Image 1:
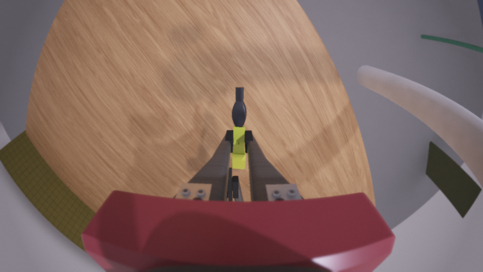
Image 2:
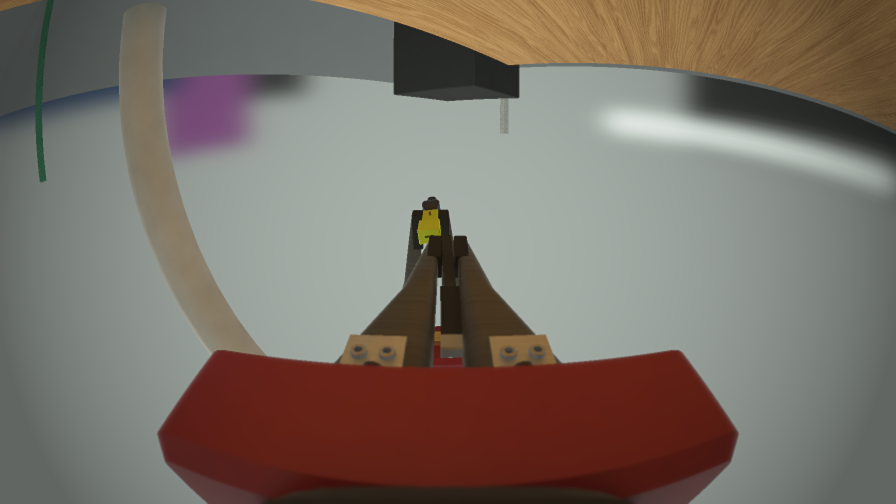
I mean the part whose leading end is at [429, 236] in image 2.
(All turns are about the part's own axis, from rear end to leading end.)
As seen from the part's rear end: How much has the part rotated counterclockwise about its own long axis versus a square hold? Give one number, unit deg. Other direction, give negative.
-6.1
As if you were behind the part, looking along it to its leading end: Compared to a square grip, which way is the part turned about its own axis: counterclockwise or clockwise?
Clockwise
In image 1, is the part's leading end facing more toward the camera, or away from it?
Away
